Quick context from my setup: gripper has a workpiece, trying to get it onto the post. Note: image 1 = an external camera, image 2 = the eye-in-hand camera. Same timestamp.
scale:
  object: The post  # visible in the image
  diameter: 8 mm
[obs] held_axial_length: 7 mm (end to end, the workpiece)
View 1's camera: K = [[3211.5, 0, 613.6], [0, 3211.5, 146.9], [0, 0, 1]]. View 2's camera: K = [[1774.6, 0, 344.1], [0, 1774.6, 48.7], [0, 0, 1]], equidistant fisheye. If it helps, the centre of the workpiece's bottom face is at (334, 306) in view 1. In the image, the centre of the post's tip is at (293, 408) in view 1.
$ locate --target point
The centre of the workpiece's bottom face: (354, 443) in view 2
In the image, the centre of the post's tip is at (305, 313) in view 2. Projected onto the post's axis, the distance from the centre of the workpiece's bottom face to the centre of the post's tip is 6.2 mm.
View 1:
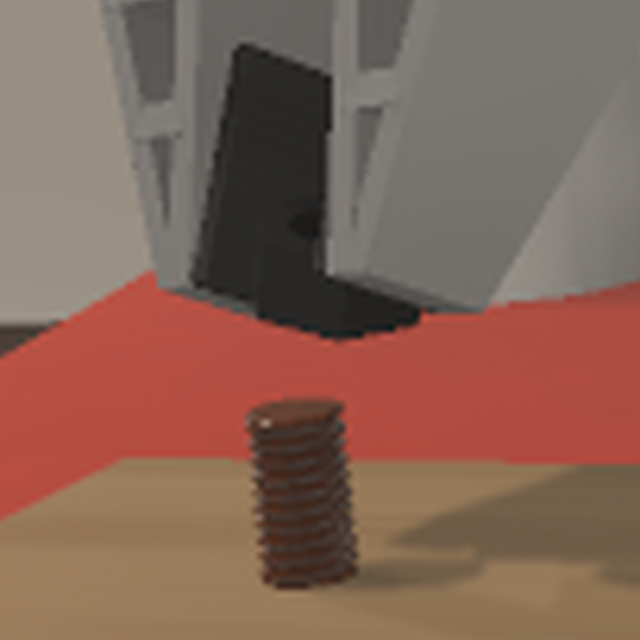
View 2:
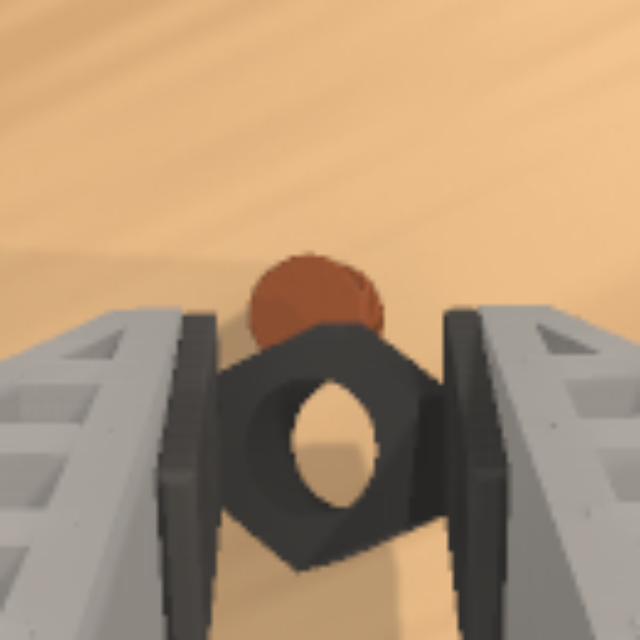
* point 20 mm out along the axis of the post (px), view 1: (267, 154)
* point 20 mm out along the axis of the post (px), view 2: (255, 307)
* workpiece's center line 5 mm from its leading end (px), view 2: (321, 446)
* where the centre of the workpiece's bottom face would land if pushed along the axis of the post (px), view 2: (364, 438)
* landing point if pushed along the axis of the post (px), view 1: (341, 381)
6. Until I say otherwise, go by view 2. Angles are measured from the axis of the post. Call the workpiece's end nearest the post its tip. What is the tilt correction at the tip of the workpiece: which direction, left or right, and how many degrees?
Left, 16°
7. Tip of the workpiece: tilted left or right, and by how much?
Right by 16°
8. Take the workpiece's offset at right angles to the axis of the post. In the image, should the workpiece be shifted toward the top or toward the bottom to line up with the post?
Toward the top
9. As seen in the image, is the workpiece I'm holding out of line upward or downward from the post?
downward
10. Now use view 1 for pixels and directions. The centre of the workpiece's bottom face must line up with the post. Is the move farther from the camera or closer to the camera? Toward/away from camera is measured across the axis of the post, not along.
closer
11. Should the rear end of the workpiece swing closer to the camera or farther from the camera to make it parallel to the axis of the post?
farther
